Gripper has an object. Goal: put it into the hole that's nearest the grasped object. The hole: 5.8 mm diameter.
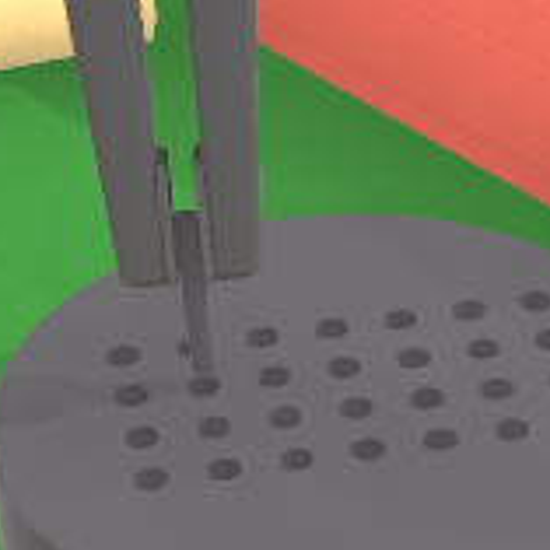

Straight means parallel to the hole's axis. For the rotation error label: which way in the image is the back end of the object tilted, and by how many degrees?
Left, 3°
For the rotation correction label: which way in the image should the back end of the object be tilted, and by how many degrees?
Right, 3°
